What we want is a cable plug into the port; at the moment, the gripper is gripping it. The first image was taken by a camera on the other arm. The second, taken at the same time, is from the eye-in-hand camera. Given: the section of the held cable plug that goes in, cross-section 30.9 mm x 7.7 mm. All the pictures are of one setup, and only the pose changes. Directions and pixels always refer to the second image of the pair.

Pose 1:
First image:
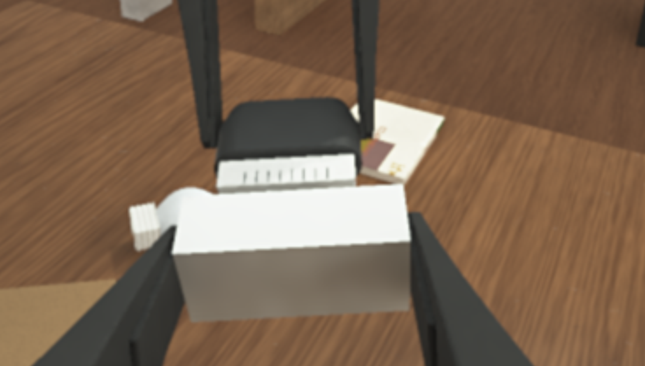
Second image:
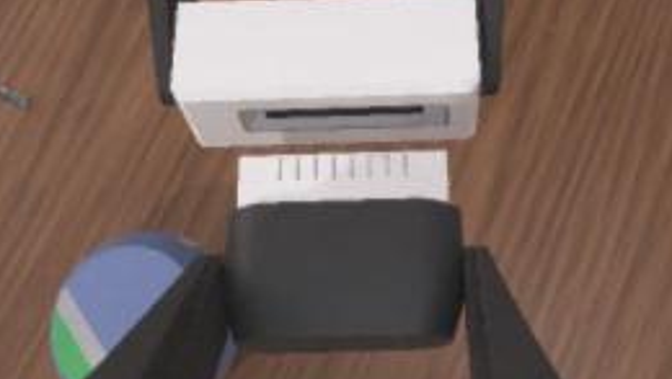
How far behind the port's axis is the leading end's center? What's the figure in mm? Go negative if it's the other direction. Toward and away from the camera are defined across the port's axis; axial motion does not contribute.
0.0
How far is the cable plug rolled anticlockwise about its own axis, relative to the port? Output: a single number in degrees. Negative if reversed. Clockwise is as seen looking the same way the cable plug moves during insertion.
0
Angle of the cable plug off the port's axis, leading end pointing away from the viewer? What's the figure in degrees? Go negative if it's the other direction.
0
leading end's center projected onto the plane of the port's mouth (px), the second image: (344, 118)

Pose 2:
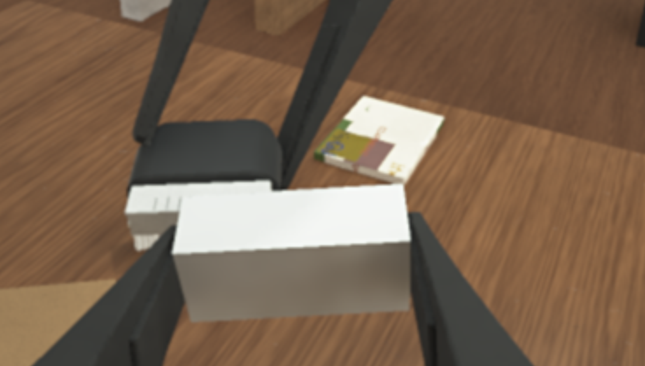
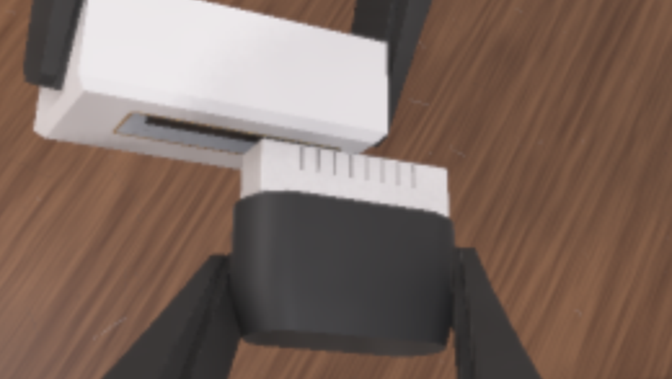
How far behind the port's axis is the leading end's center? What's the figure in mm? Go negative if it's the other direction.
7.7
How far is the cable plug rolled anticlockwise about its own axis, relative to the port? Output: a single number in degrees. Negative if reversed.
1
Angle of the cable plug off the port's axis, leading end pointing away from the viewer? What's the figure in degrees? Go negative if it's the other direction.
0
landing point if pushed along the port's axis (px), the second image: (347, 160)

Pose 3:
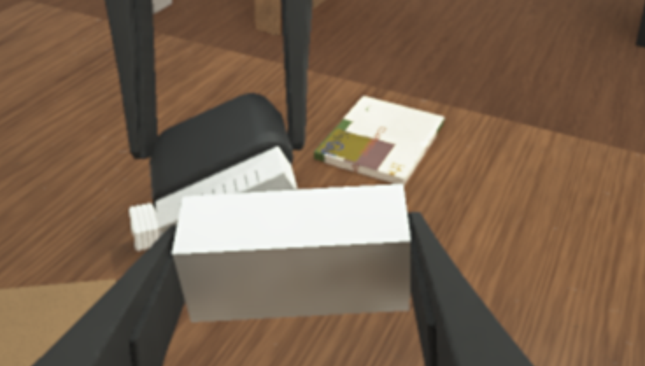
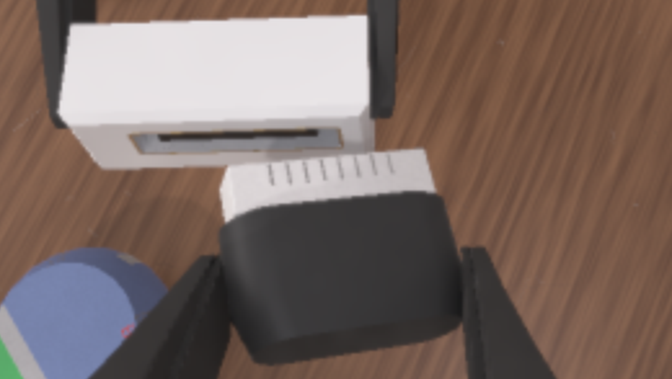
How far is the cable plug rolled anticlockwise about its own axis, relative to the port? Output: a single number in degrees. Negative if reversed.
-18
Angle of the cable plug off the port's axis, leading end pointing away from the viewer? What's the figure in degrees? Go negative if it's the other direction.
6
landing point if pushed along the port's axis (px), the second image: (323, 140)
